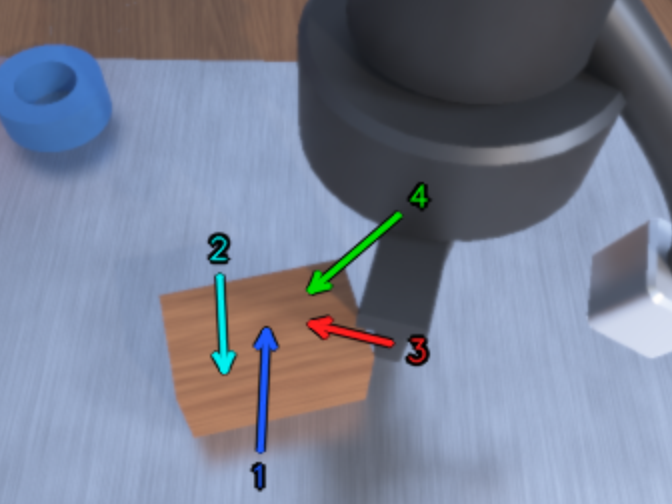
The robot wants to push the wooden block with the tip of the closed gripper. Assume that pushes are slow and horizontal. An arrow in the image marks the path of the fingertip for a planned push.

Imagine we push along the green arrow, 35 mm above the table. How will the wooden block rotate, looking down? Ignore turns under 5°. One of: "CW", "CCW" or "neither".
neither
